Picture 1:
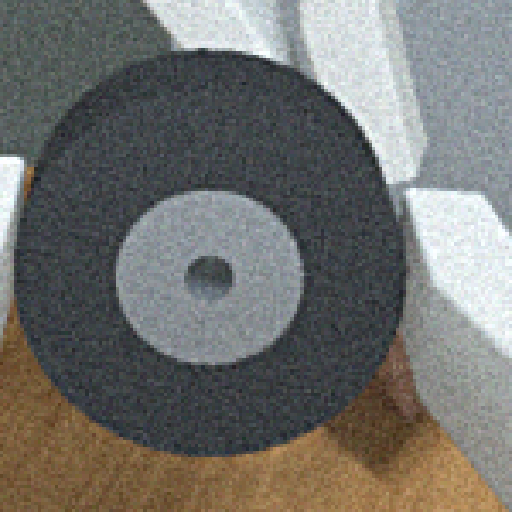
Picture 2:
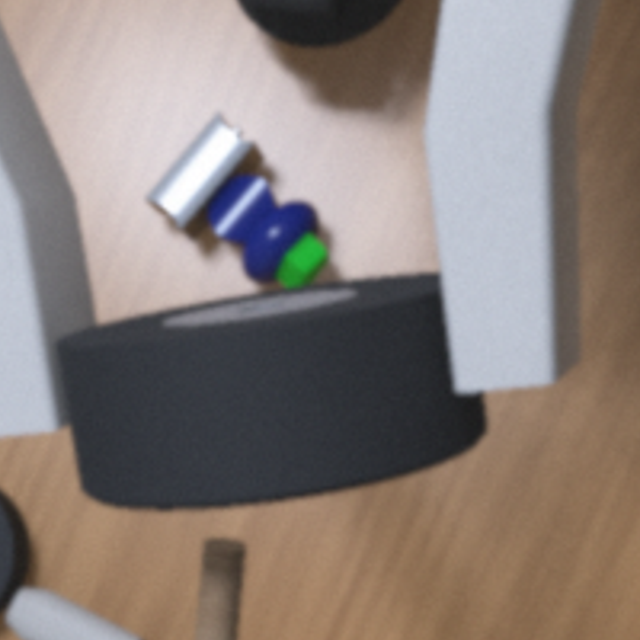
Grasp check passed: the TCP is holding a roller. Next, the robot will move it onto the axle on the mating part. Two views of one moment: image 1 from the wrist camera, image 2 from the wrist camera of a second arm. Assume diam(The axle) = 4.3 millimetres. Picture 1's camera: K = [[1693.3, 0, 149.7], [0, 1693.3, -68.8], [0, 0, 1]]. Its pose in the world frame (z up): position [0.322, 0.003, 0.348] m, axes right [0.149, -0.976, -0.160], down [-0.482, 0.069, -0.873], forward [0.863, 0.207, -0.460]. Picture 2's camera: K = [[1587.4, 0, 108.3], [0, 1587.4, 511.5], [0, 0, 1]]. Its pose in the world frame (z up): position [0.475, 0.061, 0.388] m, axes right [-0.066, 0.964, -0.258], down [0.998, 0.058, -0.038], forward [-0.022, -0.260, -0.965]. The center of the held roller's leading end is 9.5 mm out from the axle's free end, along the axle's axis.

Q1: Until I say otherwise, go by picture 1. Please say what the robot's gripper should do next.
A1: Tilt the roller's back end 14 deg left, pivoting on its leading end. Move the roller 5 mm right and 1 mm down in the image. Then push it straight on.
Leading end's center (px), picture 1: (207, 220)
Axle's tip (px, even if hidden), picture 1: (271, 199)
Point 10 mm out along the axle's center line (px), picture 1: (252, 232)
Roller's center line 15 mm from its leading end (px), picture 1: (209, 278)
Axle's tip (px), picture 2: (224, 544)
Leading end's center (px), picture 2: (282, 462)
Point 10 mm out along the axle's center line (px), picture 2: (233, 447)
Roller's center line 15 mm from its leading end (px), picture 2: (259, 308)
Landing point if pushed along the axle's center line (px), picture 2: (272, 554)
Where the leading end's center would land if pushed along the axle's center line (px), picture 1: (227, 190)
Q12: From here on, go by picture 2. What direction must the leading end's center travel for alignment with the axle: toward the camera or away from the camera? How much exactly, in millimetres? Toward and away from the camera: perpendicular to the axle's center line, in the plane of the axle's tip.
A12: Away, 2 mm
